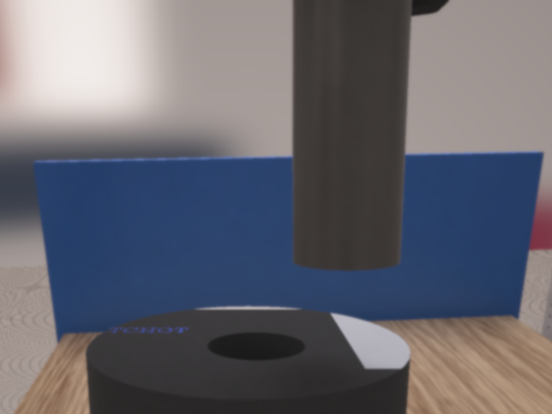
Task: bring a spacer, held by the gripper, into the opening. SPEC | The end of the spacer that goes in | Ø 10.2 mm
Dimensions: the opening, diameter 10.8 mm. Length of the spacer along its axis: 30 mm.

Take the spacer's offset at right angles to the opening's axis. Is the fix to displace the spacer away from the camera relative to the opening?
Yes
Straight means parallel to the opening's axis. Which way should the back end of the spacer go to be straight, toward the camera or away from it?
Away from the camera, by 2°.
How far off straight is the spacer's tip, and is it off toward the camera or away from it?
2°, away from the camera
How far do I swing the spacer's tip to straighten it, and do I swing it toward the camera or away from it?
2°, toward the camera
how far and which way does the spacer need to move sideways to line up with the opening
9 mm left
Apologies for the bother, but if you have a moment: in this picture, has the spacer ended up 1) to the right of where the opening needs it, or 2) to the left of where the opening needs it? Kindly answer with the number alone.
1
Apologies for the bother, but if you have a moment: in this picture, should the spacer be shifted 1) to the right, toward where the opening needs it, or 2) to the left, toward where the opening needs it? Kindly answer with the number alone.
2
